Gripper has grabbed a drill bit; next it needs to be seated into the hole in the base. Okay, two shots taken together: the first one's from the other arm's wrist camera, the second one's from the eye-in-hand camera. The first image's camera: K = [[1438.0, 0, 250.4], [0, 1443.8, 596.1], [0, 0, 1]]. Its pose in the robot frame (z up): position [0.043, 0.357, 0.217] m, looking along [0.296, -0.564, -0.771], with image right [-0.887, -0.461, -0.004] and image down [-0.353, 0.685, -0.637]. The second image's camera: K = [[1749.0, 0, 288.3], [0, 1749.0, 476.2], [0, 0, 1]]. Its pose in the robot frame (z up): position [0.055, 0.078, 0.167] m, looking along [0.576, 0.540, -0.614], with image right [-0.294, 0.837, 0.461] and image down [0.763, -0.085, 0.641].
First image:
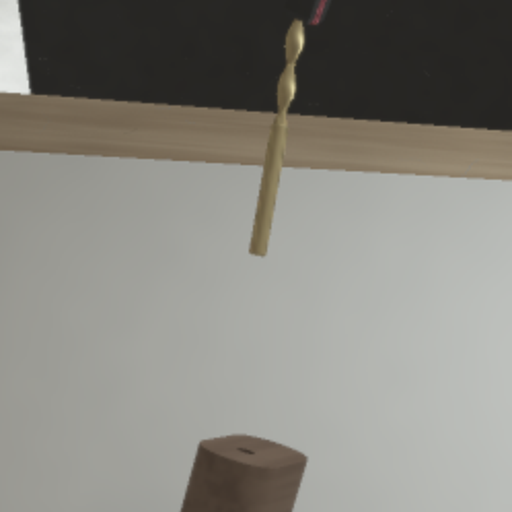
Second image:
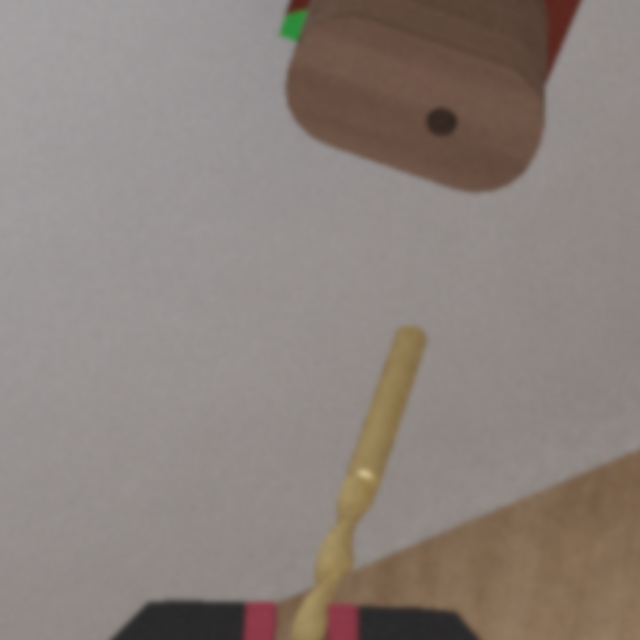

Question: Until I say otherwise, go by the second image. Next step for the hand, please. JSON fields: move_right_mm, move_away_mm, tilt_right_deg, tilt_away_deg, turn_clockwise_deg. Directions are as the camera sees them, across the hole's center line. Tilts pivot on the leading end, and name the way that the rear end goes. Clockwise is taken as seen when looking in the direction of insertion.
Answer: {"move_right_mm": -0.1, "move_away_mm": -7.3, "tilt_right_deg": 6, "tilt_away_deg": -7, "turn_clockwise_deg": 0}
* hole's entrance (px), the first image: [245, 451]
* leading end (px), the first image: [257, 255]
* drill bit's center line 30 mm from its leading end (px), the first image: [288, 74]
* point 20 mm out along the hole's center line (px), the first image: [276, 341]
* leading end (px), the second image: [411, 336]
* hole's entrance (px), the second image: [441, 122]
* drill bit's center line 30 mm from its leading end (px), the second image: [338, 551]
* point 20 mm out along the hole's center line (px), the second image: [429, 204]
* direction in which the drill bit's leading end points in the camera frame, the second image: [0.25, -0.64, 0.73]
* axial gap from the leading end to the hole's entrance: 0.0330 m
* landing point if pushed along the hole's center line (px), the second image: [433, 184]
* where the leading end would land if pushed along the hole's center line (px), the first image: [206, 438]
